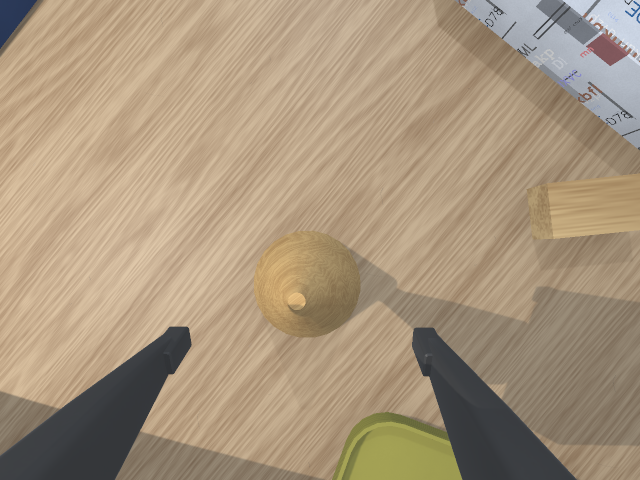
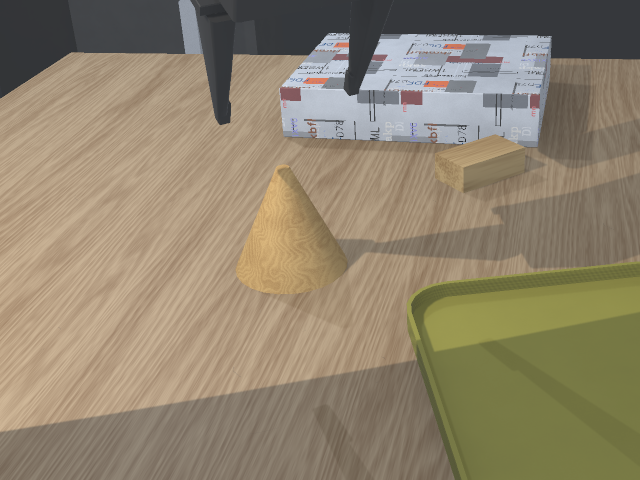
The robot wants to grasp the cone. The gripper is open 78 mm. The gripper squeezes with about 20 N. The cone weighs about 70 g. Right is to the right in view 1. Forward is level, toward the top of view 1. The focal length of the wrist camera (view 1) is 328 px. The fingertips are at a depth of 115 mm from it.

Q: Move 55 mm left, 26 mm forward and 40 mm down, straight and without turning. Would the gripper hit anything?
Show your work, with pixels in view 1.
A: Path of the gripper's tip: (300, 336) to (193, 259)
Height above the table: 113 mm to 72 mm
Nothing is in the way.
Answer: No

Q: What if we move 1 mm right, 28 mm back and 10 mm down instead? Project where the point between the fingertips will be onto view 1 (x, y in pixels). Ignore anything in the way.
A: (304, 403)

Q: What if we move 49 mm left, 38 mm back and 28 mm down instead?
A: (193, 406)

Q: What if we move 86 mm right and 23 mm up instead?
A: (603, 361)

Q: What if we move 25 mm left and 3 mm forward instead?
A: (230, 329)

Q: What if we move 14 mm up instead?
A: (296, 349)

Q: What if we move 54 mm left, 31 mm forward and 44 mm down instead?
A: (198, 248)

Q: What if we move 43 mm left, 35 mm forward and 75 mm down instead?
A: (238, 241)

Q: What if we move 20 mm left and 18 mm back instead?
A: (243, 388)
